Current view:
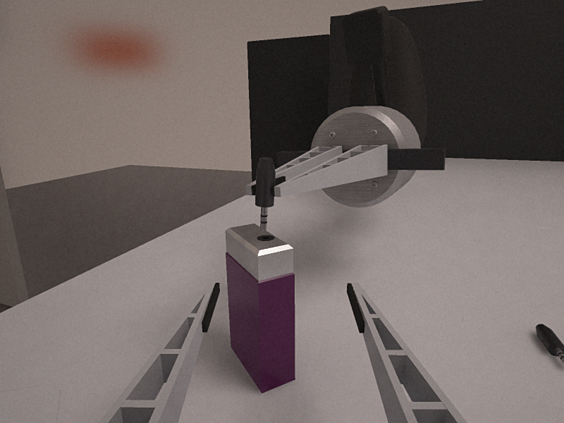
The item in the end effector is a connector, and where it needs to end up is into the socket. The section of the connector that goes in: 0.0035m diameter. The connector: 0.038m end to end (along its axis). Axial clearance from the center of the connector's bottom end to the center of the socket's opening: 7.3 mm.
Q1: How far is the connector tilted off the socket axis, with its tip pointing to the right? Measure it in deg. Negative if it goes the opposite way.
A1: -3.8
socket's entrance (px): (265, 238)
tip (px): (263, 229)
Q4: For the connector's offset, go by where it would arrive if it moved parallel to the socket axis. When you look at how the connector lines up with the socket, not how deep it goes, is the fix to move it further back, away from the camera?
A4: Yes
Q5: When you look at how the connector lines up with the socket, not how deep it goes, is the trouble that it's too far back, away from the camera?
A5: No
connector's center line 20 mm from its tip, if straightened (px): (262, 192)
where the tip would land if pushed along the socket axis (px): (263, 242)
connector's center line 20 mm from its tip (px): (264, 193)
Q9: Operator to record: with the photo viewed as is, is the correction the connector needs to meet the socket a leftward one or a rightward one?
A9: Rightward
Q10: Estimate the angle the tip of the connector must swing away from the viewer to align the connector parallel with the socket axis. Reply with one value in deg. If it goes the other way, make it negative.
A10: -2.7
